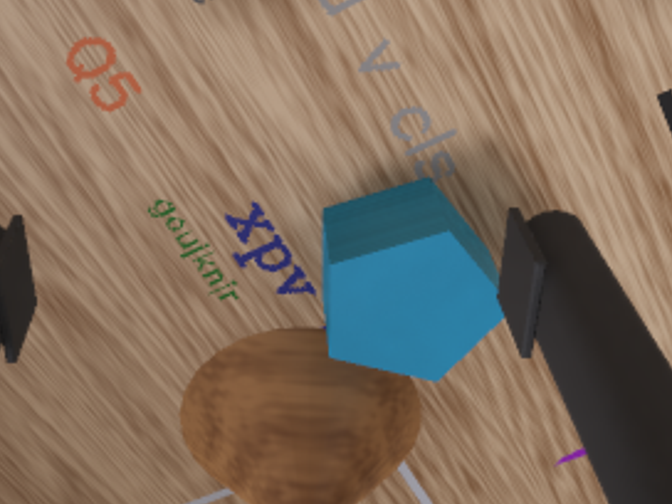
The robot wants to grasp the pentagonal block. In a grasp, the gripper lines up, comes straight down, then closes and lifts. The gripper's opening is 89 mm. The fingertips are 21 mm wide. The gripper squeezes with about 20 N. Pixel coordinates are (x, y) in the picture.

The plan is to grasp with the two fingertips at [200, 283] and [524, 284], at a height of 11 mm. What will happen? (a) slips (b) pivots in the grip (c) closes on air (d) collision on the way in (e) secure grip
e
